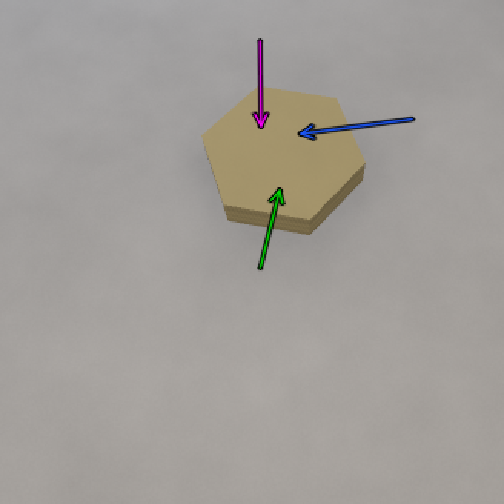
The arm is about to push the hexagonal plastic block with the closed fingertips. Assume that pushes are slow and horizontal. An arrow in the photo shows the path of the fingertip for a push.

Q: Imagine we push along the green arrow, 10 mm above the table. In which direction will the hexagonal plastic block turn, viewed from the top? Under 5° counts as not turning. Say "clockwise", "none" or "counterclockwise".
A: none
